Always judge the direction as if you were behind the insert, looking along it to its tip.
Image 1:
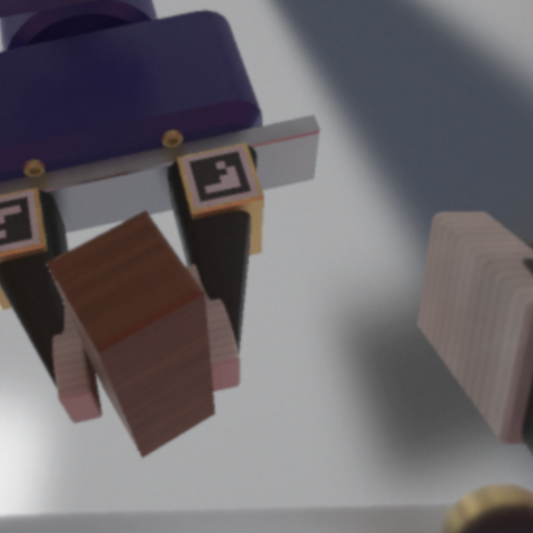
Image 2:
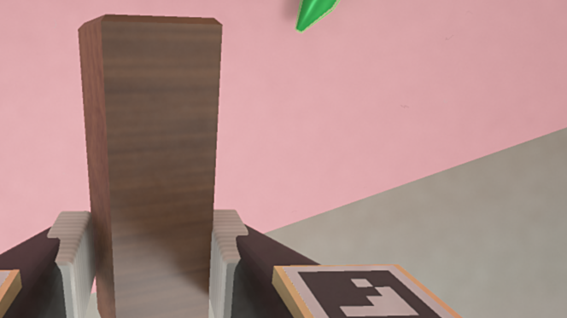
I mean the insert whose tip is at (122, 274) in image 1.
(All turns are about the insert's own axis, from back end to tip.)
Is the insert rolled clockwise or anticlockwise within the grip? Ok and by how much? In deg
clockwise, 19°
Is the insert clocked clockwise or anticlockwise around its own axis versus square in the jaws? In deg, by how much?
clockwise, 19°
